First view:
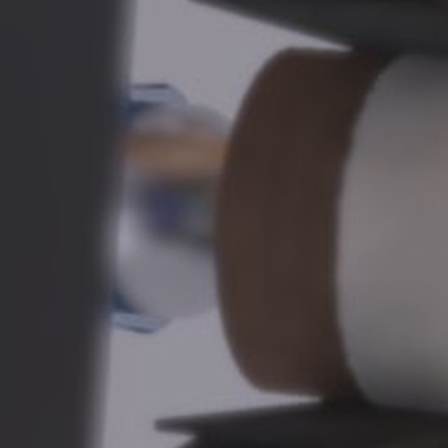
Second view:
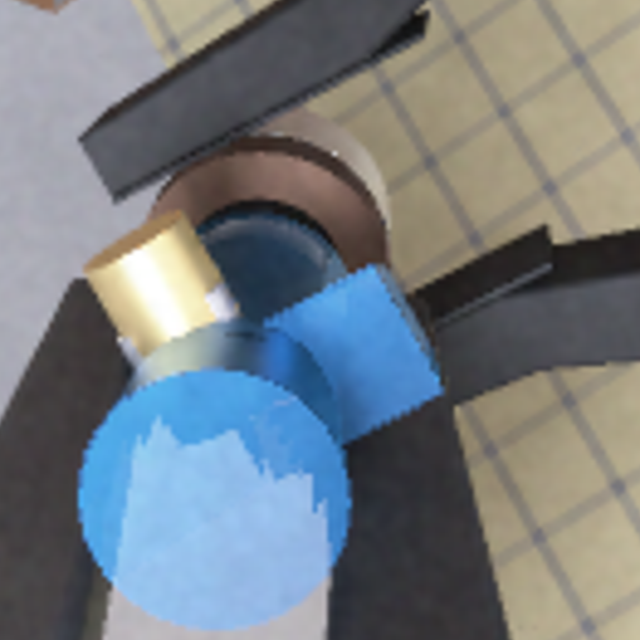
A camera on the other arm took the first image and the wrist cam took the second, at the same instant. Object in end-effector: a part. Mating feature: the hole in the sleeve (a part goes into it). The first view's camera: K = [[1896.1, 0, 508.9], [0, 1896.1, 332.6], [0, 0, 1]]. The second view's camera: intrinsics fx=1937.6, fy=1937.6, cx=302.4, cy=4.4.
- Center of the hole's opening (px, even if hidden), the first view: [287, 221]
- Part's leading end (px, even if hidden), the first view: [248, 216]
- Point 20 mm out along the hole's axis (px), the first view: [28, 198]
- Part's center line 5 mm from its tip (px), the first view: [182, 211]
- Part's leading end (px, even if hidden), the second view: [258, 288]
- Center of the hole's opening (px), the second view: [260, 280]
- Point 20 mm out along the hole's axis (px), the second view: [244, 347]
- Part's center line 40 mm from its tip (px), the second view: [224, 450]
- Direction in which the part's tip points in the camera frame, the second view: [0.04, -0.13, 0.99]
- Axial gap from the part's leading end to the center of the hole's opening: 2.9 mm
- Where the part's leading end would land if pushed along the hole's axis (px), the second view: [260, 279]
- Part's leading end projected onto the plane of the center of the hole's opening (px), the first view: [287, 220]
